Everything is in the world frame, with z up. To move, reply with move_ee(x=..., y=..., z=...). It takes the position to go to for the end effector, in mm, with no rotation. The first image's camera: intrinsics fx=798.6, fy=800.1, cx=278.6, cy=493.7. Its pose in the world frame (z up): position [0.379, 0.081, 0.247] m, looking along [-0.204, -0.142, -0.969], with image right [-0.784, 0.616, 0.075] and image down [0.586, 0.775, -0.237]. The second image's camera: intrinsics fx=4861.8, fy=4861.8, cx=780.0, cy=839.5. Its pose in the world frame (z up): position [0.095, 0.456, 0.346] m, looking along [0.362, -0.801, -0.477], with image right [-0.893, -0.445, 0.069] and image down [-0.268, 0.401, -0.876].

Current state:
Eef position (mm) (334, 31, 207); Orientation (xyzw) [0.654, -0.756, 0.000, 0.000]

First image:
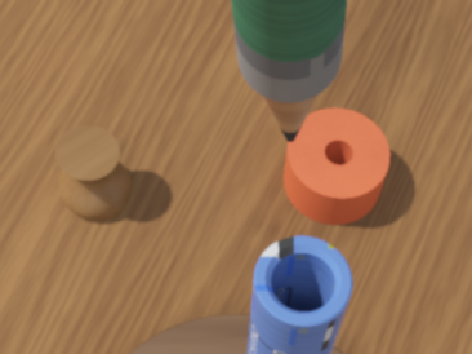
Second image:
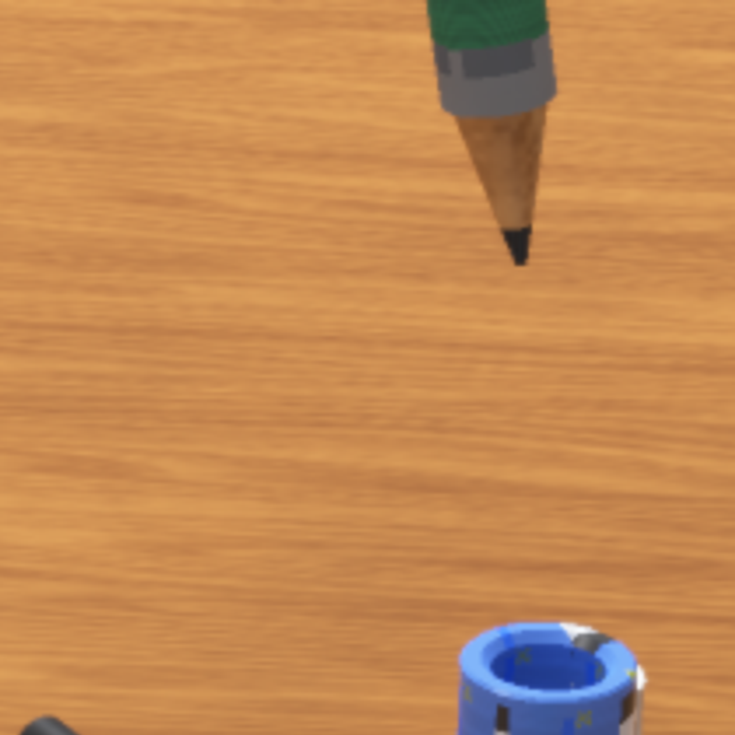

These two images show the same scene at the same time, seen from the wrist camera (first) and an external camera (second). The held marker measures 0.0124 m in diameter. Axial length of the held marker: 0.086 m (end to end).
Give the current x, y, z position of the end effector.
(334, 31, 207)
